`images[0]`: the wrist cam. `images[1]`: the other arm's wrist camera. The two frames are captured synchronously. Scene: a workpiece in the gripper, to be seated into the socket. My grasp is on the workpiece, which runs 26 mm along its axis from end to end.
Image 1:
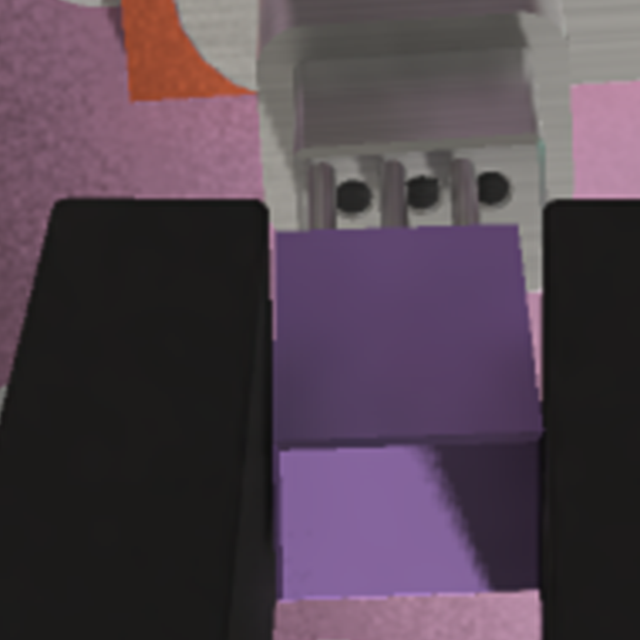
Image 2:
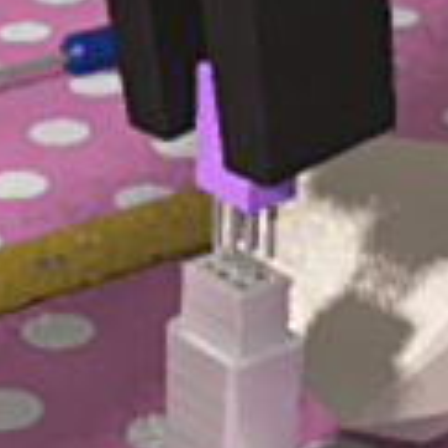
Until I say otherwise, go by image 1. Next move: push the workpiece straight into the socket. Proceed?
No. Turn the workpiece 2° counterclockwise, as seen from its back end. Shift the workpiece 0.15 cm right and 0.23 cm away from the camera. Then guide it straight in.
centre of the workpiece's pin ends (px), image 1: (392, 203)
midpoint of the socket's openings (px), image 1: (423, 225)
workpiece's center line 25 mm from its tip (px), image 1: (408, 511)
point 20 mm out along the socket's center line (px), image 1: (439, 463)
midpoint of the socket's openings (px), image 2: (237, 269)
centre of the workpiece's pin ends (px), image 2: (243, 251)
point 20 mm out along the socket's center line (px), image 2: (242, 129)
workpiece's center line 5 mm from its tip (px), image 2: (244, 217)
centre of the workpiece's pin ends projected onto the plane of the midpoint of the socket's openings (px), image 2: (243, 260)
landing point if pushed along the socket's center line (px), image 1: (391, 187)
